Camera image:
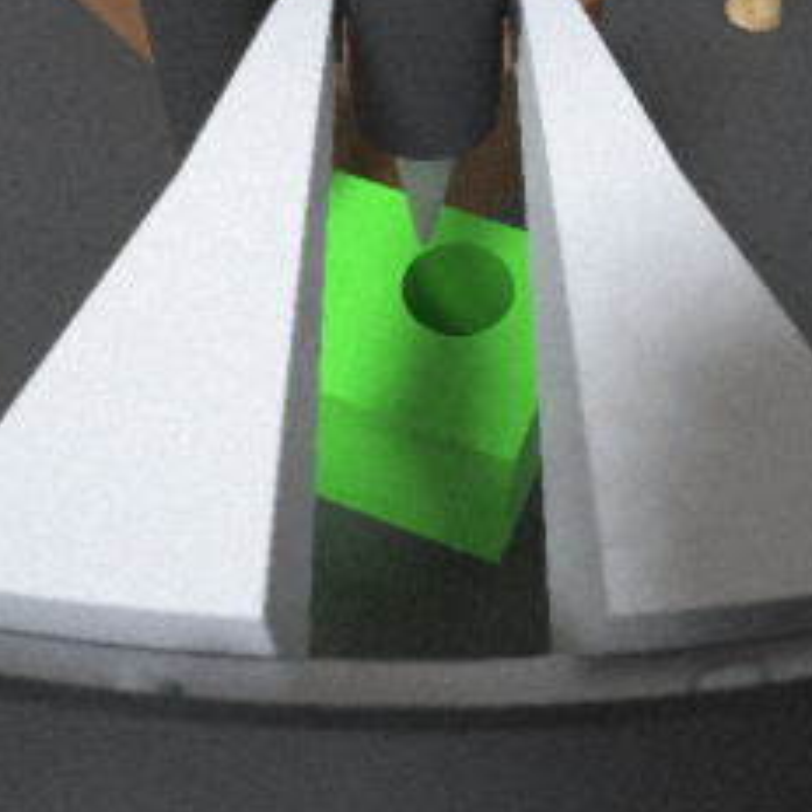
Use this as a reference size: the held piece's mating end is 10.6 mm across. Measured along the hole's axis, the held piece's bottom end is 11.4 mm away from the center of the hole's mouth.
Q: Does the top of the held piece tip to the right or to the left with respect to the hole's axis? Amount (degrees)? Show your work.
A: Tip at (424,240)
30 mm back along its center line: (425,95)
If it were straight, that would be at (421,99)
The difference has a component of 3.7 px to the right
At about 7.94 px/mm, that's 3.7 / 7.94 = 0.5 mm
Its top leans asin(0.5 / 30) = 1° that way, so its tip points to the left
=> Right, 1°
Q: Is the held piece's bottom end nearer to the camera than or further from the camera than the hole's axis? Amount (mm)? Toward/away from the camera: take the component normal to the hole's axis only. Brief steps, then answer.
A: Tip at (424,240), hole at (458,288)
Gap along the axis ≈ 11.4 mm
Pushed straight in, it lands at (425,283)
Its miss has a component of 4.9 px further from the camera
Scale that way ≈ 5.35 px/mm
Offset = 4.9 / 5.35 = 0.9 mm
=> Further, 0.9 mm
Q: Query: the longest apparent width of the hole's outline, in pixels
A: 114 px
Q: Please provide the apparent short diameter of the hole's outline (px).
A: 93 px
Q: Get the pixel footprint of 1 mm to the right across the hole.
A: 6.5
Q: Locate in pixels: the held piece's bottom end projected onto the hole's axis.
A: (459,245)
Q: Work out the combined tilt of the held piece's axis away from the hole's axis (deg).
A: 2°
